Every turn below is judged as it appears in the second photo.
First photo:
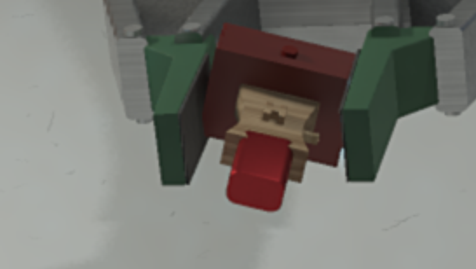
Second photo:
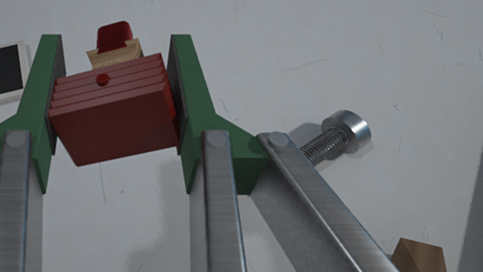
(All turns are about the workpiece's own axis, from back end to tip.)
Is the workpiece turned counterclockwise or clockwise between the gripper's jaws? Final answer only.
counterclockwise

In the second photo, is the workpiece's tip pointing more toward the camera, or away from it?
away
